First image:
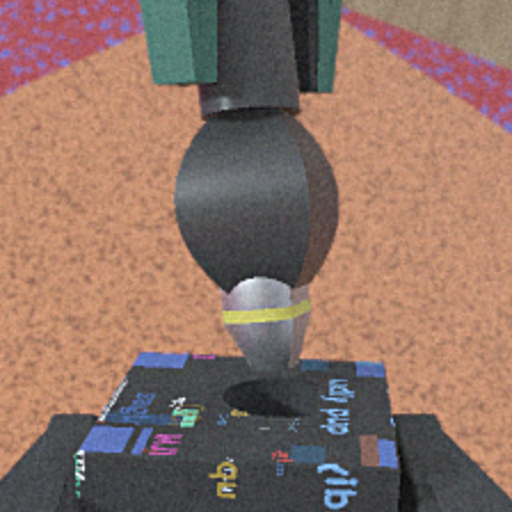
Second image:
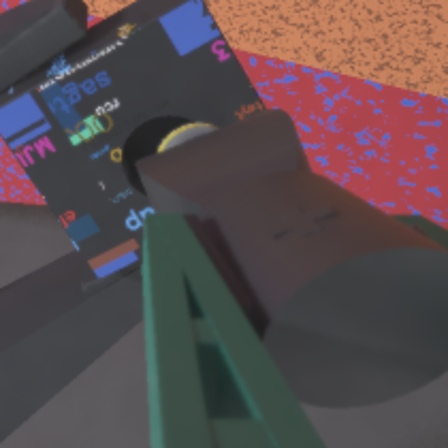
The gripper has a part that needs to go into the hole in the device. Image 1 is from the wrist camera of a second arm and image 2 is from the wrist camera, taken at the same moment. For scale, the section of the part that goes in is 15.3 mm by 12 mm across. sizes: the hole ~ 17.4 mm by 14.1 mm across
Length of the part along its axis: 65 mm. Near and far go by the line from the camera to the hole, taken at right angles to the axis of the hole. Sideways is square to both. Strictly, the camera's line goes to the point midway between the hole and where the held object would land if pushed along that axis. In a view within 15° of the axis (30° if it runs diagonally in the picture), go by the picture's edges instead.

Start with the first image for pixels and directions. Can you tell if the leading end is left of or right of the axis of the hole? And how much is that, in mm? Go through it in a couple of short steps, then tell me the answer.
Leading end at (279, 367), hole at (280, 396)
Gap along the axis ≈ 3.5 mm
Pushed straight in, it lands at (278, 389)
Its miss has a component of 2.3 px left
Scale that way ≈ 6.65 px/mm
Offset = 2.3 / 6.65 = 0.3 mm
Final answer: 0.3 mm left
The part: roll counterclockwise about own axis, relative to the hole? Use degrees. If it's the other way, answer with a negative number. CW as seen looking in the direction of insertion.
-10
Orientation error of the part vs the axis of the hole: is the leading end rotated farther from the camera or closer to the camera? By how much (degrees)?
10 degrees closer
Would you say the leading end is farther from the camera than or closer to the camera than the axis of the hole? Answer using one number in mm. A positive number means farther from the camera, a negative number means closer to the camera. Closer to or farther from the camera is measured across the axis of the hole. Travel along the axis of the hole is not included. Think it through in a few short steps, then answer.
The first image: leading end at (279, 367), hole at (280, 396)
The second image: leading end at (187, 156), hole at (167, 158)
Let g be the gap along the axis, d the offset away from the first image's camera, and s the offset to the right in the first image
s ≈ -0.3 mm
In the first image it looks 4.5 mm out along the axis: 0.94 g + 0.34 d = 4.5
In the second image it looks 3.3 mm across the axis (right is positive): 0.98 d + 0.22 s = 3.3
Solving: g = 3.5 mm, d = 3.4 mm
Final answer: 3.4
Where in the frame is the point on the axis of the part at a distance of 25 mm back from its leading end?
(261, 201)
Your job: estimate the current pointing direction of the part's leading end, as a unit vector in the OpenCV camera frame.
[0.11, 0.98, 0.18]
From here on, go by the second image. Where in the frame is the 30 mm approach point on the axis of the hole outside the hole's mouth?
(203, 249)
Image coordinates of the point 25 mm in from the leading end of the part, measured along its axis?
(233, 198)
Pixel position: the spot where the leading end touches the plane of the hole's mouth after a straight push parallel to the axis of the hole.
(183, 147)
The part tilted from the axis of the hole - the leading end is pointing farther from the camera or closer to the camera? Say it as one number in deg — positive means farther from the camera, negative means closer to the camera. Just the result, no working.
9
